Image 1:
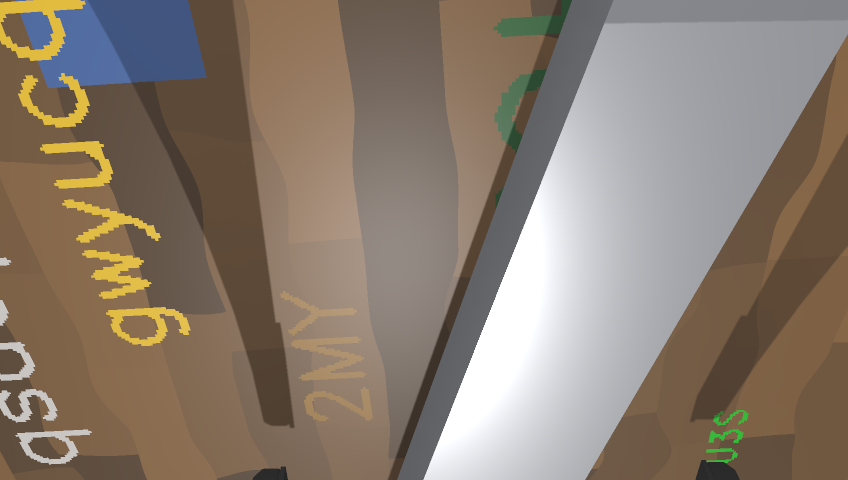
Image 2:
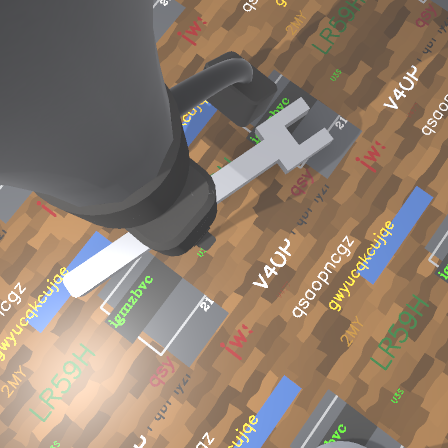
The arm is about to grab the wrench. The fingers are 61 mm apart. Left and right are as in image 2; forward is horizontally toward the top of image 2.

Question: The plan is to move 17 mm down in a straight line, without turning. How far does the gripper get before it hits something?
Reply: About 9 mm
